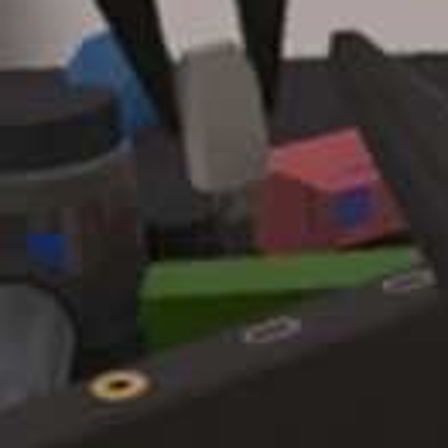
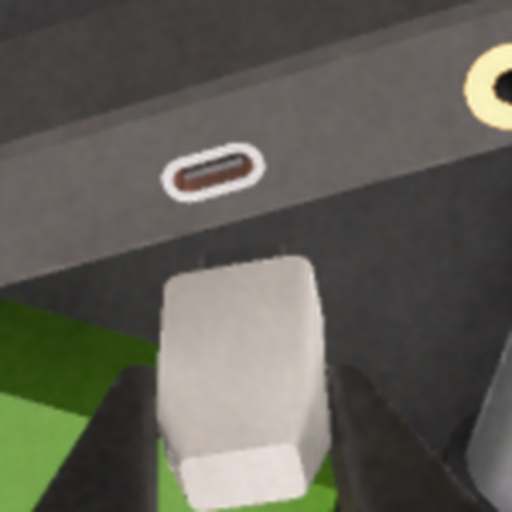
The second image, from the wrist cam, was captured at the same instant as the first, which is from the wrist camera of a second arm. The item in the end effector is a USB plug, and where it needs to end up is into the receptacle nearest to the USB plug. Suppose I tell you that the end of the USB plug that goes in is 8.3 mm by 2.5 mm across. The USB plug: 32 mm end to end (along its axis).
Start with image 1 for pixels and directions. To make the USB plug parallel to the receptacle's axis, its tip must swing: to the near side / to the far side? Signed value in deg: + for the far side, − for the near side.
-1

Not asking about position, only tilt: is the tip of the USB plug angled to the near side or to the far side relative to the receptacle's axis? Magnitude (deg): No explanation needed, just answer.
Far side, 1 deg

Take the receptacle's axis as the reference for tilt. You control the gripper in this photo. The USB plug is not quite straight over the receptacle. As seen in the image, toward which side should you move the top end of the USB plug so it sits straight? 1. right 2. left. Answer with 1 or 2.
1

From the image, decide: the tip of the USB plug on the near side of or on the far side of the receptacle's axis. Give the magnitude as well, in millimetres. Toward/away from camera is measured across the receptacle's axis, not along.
Near side, 5.6 mm

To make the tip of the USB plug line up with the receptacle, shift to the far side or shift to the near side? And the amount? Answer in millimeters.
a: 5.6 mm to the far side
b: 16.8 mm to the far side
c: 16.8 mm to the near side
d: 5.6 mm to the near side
a

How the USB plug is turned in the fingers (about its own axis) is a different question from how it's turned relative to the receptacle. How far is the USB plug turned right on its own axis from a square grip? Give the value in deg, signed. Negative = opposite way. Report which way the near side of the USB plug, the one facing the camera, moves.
13

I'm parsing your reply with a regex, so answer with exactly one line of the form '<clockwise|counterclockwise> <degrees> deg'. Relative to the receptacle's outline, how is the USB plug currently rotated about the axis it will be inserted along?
clockwise 7 deg

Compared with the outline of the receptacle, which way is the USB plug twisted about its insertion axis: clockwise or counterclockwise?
It's twisted clockwise.

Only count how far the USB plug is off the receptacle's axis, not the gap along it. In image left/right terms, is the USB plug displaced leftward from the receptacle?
Yes

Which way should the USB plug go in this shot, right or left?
It should go right.
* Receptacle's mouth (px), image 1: (271, 330)
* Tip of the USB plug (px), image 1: (239, 217)
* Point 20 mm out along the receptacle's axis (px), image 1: (256, 227)
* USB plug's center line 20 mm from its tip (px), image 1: (220, 110)
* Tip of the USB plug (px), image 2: (243, 256)
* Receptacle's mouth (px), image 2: (213, 172)
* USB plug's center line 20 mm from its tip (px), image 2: (243, 385)
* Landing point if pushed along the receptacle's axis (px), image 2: (251, 133)
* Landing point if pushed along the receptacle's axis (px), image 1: (257, 345)

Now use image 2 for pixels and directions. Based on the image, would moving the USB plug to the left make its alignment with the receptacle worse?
No
